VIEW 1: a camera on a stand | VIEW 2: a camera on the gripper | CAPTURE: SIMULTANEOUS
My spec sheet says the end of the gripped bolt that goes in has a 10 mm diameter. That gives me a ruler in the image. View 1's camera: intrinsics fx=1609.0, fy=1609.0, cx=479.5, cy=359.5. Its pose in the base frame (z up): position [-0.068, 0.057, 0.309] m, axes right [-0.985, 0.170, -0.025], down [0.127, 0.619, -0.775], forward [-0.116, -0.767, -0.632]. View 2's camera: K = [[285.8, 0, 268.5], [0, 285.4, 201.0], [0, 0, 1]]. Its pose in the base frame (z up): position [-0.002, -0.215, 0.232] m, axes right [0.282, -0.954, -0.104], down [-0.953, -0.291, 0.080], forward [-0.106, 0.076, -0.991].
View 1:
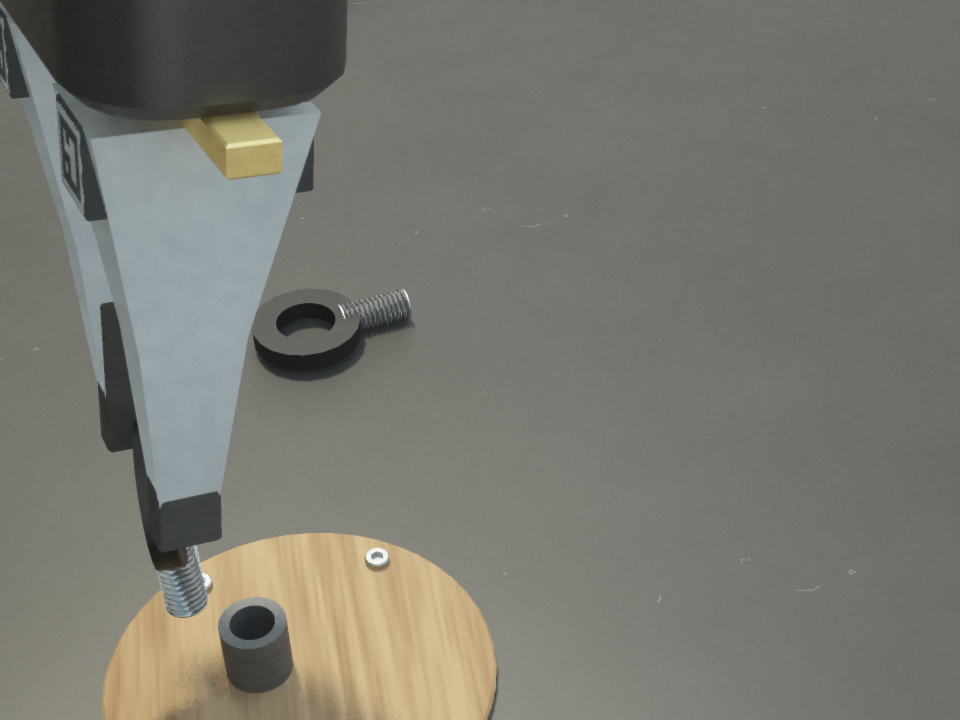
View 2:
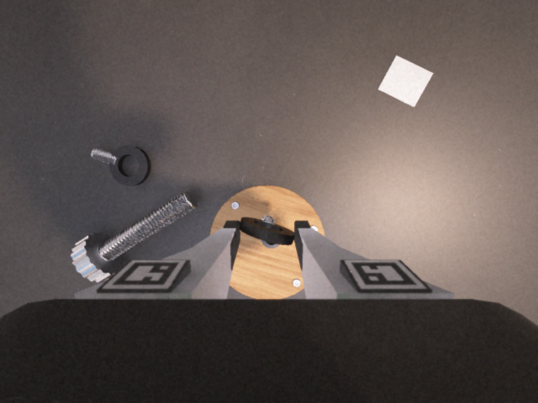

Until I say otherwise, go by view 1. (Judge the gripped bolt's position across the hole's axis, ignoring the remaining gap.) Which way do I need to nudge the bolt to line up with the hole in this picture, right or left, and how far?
Right, 13.9 mm
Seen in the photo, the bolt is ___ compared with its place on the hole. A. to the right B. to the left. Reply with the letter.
B
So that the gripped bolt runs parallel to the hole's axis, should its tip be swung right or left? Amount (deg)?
left, 1.4°
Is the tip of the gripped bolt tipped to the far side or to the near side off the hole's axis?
near side
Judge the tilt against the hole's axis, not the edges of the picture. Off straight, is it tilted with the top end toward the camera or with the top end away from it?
Top away
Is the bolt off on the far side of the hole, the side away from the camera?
No
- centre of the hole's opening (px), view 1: (252, 622)
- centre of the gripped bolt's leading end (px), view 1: (187, 604)
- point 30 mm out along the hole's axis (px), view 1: (237, 533)
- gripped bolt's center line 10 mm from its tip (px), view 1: (179, 571)
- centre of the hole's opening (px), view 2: (271, 238)
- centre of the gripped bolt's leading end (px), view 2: (267, 222)
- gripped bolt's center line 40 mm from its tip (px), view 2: (267, 232)
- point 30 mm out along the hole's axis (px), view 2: (267, 247)
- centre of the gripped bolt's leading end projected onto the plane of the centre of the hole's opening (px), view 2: (269, 219)
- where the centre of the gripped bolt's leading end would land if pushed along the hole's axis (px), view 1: (196, 648)
